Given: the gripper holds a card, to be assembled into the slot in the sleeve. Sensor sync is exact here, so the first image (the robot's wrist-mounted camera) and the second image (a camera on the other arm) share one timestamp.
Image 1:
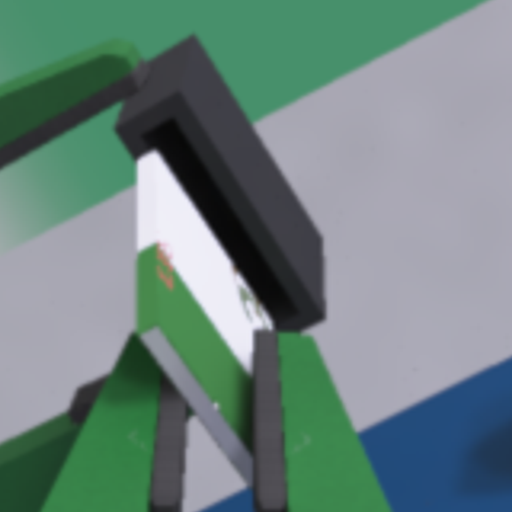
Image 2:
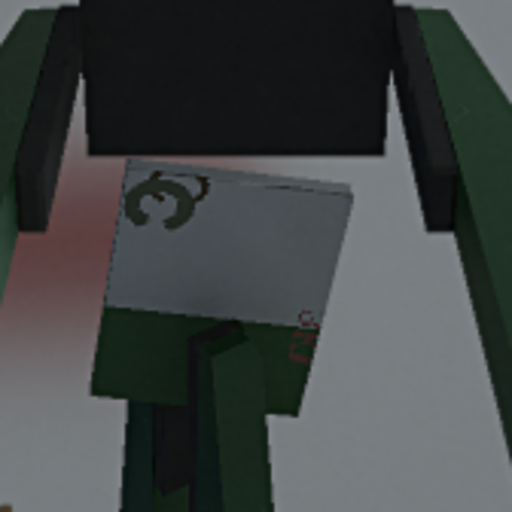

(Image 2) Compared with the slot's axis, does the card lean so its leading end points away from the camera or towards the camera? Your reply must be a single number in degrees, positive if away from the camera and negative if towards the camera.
0
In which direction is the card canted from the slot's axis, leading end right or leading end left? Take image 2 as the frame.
Right
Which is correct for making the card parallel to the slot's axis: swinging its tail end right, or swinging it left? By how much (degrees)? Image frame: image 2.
Right, 10°
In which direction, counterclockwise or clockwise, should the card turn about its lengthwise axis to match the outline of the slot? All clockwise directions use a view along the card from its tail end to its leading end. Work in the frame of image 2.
Counterclockwise
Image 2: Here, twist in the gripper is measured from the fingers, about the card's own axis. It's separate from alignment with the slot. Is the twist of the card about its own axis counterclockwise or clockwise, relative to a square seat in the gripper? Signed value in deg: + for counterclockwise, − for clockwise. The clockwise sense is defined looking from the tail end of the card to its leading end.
+31
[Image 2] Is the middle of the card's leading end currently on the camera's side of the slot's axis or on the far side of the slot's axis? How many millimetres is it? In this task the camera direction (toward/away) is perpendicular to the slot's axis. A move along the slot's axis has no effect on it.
Camera's side, 1.3 mm
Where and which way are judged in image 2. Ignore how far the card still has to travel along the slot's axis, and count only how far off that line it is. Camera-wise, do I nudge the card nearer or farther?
farther
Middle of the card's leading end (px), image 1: (206, 243)
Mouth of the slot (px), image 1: (222, 226)
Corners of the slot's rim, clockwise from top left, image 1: (139, 135), (173, 115), (300, 313), (268, 330)
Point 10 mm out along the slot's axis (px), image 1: (217, 262)
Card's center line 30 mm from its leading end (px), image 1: (218, 415)
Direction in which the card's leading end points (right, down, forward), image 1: [-0.04, -0.51, 0.86]
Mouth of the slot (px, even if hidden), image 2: (236, 134)
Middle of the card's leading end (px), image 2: (241, 176)
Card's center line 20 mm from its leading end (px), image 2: (210, 321)
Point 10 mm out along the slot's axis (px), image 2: (236, 212)
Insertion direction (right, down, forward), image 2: [0.00, -0.89, -0.45]
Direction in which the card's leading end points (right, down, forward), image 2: [0.17, -0.88, -0.45]
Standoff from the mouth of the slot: 4.3 mm
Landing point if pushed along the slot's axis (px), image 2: (241, 141)
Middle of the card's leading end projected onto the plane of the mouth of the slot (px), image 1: (208, 228)
